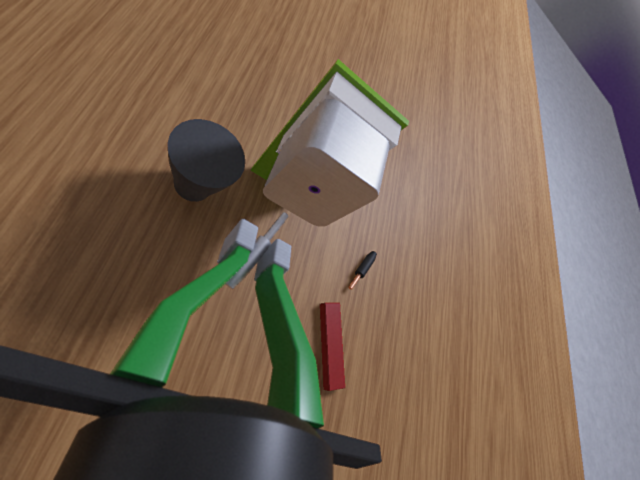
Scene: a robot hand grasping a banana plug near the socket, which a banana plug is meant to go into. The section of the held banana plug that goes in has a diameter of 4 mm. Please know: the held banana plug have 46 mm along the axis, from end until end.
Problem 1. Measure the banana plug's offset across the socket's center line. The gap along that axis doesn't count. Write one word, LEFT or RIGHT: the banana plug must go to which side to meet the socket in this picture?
RIGHT
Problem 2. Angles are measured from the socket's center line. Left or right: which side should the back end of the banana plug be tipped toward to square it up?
Right
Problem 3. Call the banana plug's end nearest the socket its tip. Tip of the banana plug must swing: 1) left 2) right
1
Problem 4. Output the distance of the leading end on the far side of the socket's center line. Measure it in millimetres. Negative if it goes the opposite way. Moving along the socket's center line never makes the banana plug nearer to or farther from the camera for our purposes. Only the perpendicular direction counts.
-0.9
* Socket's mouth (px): (314, 189)
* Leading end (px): (285, 214)
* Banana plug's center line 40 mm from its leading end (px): (236, 276)
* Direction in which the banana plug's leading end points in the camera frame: [0.52, -0.74, 0.42]
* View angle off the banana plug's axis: 65.0 degrees
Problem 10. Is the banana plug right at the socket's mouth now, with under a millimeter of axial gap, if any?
No
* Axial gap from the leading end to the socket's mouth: 21.5 mm
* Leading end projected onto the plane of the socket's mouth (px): (298, 182)
